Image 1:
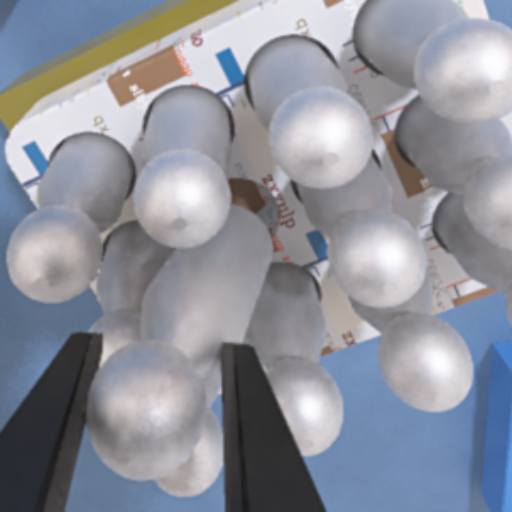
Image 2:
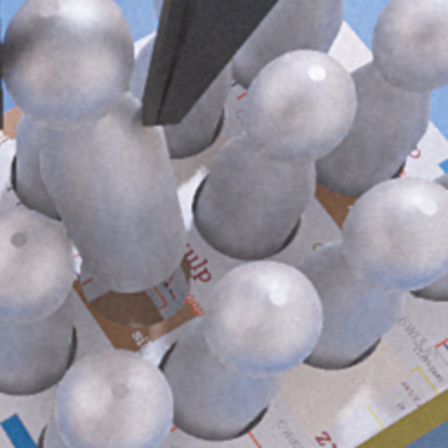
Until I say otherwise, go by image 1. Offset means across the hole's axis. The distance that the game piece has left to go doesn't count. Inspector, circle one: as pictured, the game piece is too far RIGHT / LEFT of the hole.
Left
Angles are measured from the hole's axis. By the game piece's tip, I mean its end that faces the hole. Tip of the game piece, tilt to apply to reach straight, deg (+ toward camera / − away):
6°
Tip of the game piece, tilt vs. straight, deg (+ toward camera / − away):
-6°
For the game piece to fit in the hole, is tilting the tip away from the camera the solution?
No
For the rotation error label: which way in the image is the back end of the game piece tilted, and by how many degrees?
Left, 17°
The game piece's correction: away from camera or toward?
Away from the camera.
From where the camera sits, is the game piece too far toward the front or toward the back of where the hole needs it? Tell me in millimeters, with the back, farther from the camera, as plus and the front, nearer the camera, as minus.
-0.7 mm
